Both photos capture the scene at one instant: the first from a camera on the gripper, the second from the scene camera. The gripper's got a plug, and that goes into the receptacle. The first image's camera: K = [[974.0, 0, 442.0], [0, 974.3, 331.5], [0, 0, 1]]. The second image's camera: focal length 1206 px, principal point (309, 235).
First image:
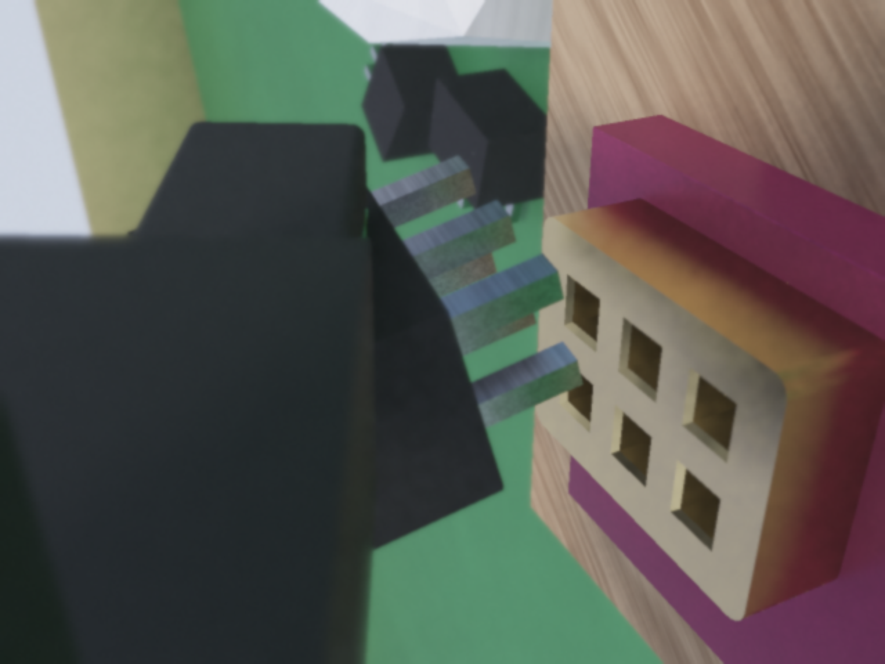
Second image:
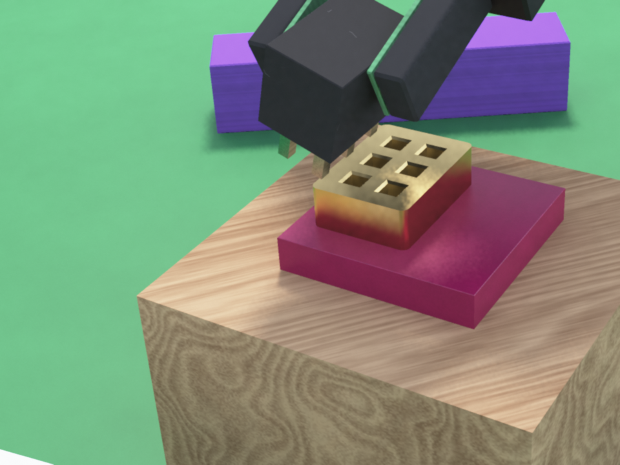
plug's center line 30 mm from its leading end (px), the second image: (341, 61)
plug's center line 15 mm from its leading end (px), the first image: (395, 316)
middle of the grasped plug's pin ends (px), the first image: (517, 263)
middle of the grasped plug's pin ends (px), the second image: (328, 142)
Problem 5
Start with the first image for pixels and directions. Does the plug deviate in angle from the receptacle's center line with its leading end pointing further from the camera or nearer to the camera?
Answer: nearer
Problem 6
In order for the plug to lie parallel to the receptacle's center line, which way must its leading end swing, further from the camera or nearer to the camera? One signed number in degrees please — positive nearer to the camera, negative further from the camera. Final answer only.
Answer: -15
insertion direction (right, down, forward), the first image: [0.90, -0.23, 0.37]
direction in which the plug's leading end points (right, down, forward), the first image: [0.91, -0.40, 0.12]
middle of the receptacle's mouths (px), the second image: (393, 164)
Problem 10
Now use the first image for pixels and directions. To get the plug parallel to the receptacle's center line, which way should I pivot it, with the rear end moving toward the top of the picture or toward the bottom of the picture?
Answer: up
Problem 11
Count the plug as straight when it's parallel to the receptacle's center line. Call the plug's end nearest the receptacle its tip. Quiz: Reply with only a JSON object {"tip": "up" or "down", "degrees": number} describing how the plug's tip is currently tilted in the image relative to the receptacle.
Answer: {"tip": "up", "degrees": 9}
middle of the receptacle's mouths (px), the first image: (634, 403)
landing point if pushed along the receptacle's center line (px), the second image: (330, 170)
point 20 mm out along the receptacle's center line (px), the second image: (391, 104)
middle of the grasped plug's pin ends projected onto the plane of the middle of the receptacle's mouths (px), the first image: (590, 247)
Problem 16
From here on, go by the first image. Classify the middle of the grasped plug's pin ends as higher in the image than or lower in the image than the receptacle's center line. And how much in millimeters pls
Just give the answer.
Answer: higher, 18.8 mm
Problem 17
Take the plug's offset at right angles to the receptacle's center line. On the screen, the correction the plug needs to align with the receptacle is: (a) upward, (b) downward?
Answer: (b) downward
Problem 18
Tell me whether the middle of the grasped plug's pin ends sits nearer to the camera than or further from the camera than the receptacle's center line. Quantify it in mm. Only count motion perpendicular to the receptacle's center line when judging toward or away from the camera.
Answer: further, 0.4 mm
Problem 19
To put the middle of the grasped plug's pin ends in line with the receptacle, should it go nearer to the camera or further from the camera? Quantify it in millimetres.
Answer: nearer, 0.4 mm
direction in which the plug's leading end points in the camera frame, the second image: [-0.11, 0.68, 0.73]
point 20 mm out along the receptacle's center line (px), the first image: (480, 450)
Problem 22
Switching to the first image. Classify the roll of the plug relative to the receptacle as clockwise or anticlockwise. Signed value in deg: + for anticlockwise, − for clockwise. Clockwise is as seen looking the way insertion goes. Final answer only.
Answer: -4
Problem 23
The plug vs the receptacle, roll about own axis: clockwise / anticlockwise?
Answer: clockwise
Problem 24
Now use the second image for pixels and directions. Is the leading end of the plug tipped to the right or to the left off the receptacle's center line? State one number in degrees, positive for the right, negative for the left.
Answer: -10
